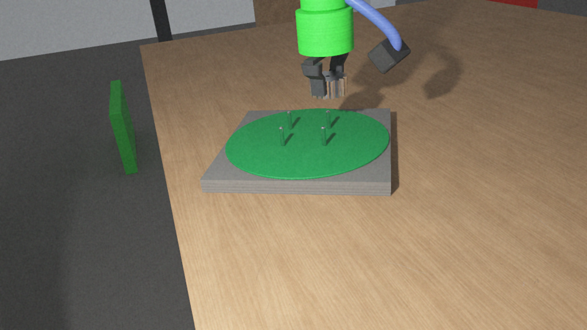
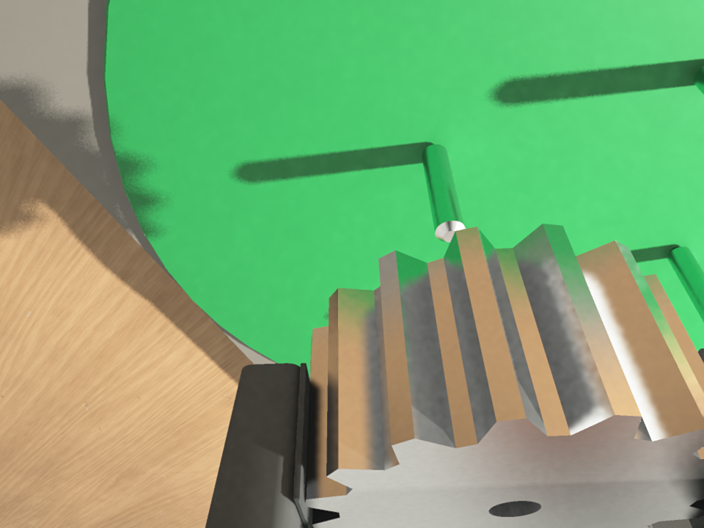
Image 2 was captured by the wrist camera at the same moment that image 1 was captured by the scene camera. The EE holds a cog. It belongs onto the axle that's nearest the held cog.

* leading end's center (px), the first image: x=328, y=93
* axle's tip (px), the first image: x=328, y=110
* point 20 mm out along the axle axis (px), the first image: x=327, y=96
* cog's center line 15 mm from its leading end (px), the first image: x=328, y=82
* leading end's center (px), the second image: x=479, y=345
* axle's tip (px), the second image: x=451, y=236
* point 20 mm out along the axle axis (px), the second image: x=469, y=324
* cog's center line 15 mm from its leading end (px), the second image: x=500, y=442
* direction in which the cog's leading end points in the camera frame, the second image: [-0.02, -0.75, 0.66]
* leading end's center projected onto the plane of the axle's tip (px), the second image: x=454, y=226
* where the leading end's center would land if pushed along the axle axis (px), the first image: x=329, y=111
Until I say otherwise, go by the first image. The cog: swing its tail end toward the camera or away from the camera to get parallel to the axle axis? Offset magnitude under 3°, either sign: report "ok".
ok
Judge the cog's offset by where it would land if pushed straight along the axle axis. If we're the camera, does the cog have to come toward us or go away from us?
away from us
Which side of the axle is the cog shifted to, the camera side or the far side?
The camera side, 1.4 mm.
